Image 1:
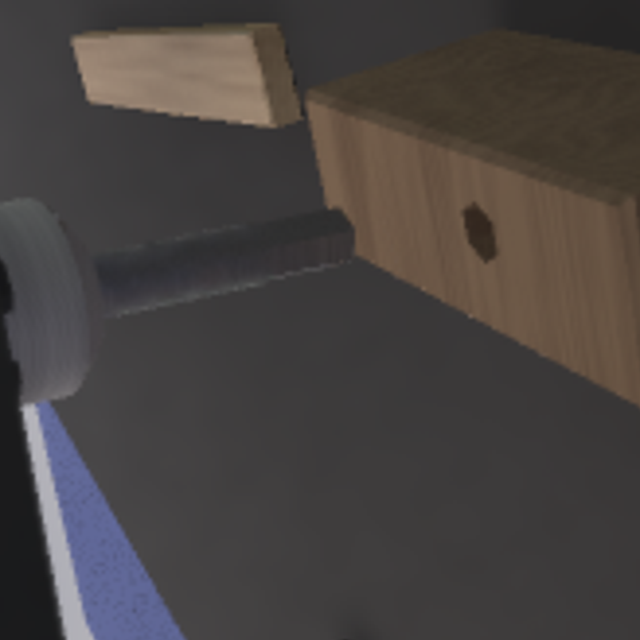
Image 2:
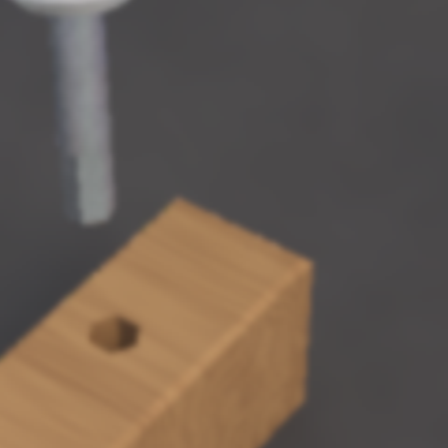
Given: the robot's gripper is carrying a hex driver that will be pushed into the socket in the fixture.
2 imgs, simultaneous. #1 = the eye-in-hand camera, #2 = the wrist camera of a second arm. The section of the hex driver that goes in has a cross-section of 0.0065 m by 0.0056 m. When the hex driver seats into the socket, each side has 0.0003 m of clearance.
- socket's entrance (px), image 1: [480, 232]
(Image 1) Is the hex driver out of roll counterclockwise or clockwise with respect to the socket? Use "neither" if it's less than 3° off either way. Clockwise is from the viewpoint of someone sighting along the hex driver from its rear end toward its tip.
clockwise
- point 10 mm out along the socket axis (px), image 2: [112, 278]
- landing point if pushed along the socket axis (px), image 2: [93, 304]
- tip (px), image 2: [89, 214]
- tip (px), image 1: [341, 235]
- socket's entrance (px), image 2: [114, 334]
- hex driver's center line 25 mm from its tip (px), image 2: [77, 33]
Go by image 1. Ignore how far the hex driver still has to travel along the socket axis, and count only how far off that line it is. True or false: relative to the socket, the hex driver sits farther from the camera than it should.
False
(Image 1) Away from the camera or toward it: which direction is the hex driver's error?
Toward the camera.
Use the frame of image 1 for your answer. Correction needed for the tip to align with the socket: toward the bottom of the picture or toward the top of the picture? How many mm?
down, 4.2 mm
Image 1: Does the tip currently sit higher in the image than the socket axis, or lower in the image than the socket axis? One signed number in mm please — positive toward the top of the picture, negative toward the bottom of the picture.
4.2
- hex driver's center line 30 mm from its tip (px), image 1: [76, 291]
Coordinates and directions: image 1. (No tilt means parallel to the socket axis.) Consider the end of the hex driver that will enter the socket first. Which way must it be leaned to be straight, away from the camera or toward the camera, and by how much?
Toward the camera, 12°
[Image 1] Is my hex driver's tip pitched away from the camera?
Yes.
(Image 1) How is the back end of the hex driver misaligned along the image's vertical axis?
Tilted up
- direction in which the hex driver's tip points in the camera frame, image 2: [0.07, 0.85, 0.52]
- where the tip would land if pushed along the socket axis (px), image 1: [484, 188]
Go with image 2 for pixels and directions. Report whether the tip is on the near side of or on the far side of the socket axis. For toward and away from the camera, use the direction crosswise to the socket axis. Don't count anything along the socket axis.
far side
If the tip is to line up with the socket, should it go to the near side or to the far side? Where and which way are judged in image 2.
near side
